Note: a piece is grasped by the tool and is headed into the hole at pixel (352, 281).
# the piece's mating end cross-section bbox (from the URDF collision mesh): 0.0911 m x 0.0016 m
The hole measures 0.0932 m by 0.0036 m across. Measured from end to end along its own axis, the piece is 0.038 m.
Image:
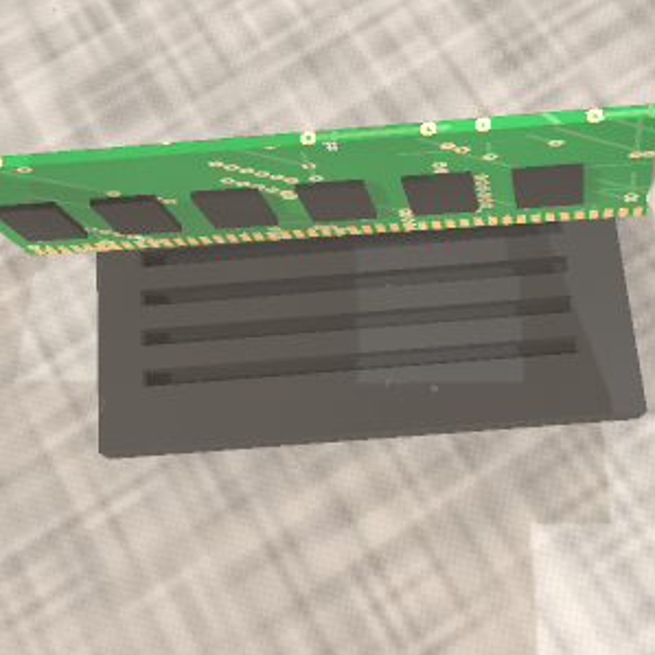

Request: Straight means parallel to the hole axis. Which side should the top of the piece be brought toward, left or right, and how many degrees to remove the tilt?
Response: Right, 7°
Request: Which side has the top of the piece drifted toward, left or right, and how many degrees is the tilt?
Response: Left, 7°
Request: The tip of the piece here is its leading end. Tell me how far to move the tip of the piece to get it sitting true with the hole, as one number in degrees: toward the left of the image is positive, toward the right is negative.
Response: 7°
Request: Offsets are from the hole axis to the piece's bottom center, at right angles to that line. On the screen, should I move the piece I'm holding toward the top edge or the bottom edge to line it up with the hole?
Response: top
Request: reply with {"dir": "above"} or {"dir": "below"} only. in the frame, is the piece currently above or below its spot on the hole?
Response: {"dir": "below"}
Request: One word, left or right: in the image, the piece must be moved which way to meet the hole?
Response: right
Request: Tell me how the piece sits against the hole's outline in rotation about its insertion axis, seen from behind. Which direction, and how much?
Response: Clockwise, 3 degrees
